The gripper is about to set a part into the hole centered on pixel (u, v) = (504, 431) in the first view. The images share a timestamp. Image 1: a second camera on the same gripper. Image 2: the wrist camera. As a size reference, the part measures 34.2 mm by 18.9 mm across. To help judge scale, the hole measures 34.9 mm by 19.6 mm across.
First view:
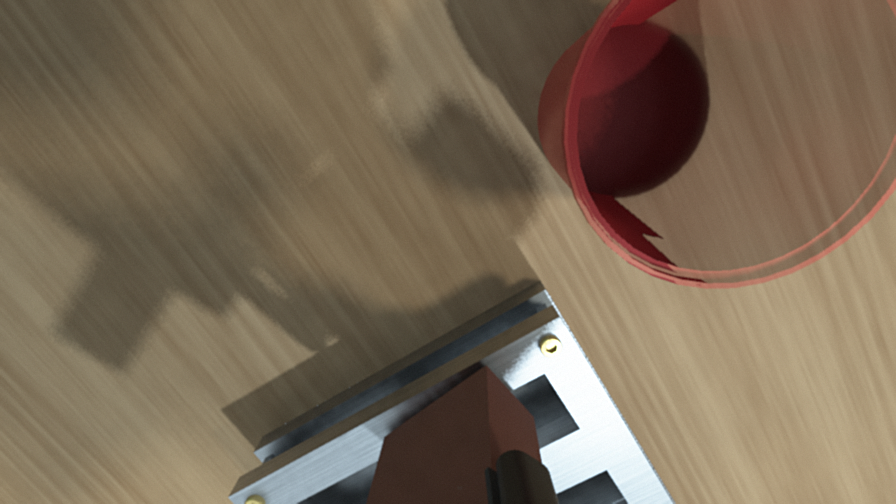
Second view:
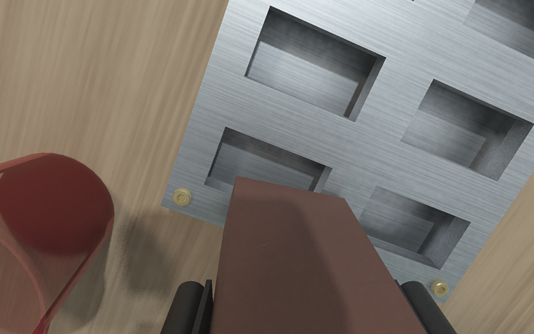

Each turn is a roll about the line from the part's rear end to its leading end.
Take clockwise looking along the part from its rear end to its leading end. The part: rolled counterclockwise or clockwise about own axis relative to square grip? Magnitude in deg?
14° clockwise

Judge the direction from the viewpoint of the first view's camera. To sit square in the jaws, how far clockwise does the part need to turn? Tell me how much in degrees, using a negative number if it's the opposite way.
-14

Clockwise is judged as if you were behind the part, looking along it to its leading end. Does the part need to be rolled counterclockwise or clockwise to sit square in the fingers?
counterclockwise
